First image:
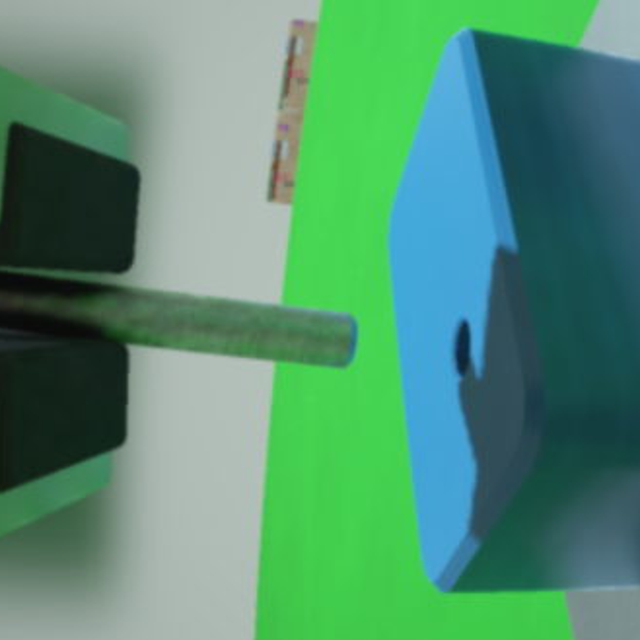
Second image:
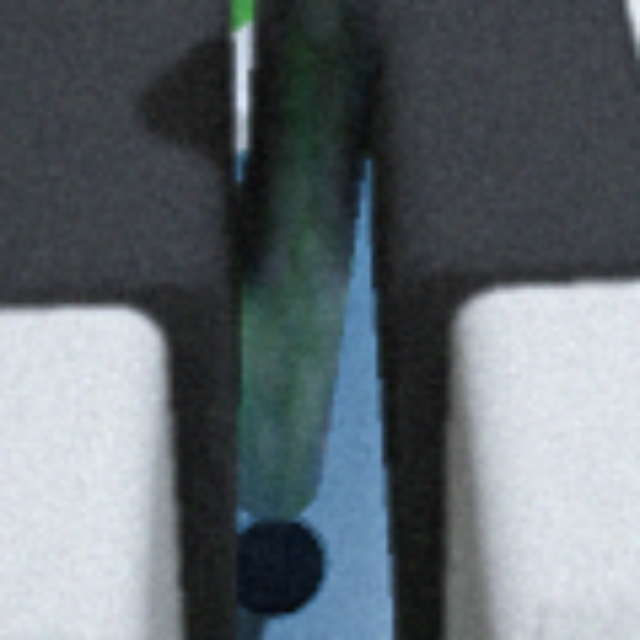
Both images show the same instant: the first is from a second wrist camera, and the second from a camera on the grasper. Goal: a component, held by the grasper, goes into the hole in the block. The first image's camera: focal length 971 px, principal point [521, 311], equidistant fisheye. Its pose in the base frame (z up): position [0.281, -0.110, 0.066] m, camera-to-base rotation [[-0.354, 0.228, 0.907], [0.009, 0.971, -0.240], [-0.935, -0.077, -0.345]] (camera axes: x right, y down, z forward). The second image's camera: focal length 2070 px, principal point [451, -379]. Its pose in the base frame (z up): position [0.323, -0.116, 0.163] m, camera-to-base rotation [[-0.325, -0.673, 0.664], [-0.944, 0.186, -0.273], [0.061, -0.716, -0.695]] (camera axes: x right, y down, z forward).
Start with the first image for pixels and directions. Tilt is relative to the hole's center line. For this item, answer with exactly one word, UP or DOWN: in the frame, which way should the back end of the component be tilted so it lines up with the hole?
DOWN
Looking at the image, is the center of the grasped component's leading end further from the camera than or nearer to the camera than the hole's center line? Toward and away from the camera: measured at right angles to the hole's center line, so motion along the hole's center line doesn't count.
Further
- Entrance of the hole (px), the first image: [460, 348]
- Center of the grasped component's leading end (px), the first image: [352, 341]
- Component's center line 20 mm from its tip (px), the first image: [144, 317]
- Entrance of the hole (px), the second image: [274, 564]
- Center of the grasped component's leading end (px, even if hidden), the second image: [273, 476]
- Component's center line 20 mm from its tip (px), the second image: [290, 304]
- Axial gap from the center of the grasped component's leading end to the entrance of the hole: 1.07 cm
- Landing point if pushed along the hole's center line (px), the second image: [273, 553]
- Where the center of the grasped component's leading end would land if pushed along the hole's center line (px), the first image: [458, 348]
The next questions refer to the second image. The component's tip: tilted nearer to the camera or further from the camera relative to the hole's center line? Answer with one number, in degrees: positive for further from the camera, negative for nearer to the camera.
0
